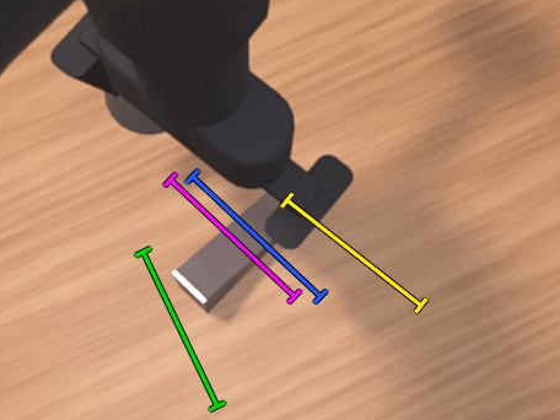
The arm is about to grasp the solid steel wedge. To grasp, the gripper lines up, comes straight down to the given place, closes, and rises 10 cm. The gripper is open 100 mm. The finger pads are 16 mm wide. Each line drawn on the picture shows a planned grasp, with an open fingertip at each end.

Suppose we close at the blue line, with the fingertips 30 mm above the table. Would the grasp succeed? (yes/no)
no
